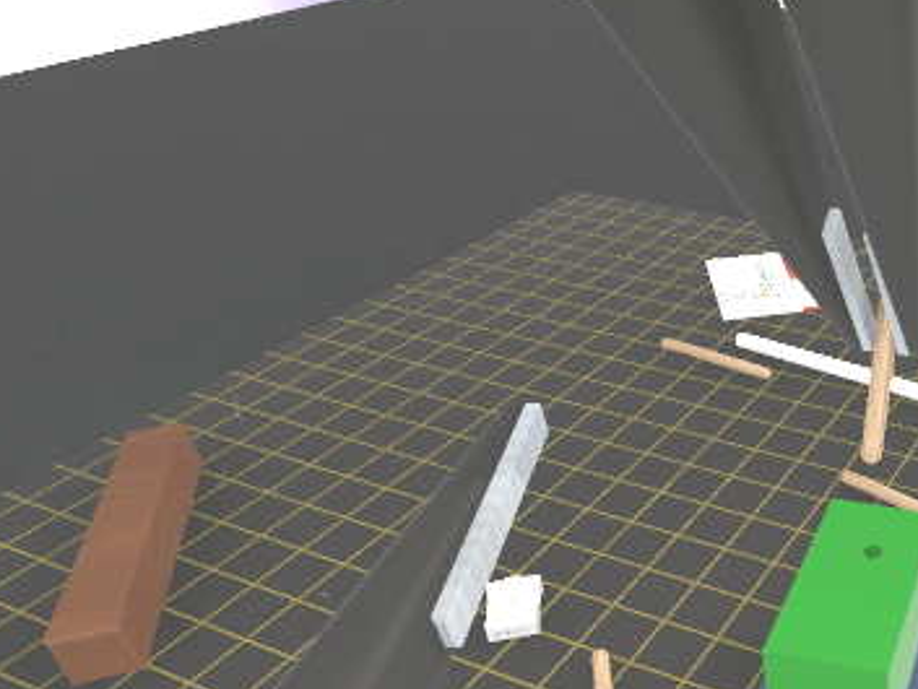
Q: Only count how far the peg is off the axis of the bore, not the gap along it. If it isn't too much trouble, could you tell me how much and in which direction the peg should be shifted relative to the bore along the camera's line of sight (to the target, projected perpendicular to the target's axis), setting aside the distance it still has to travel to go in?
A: 1.9 mm away from the camera
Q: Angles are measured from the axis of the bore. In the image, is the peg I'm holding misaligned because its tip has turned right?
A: No
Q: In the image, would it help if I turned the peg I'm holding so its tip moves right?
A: Yes
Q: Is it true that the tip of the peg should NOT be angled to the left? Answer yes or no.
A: yes
